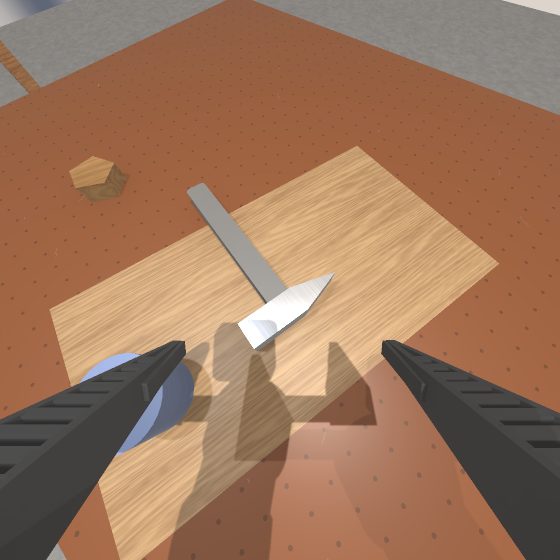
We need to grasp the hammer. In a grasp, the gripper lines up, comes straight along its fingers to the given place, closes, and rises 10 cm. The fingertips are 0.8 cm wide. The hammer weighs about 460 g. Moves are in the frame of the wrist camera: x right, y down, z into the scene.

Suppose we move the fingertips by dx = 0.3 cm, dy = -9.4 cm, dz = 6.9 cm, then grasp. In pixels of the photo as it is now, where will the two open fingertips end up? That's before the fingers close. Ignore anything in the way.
(223, 214) and (347, 212)

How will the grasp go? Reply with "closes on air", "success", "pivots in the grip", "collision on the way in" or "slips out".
closes on air
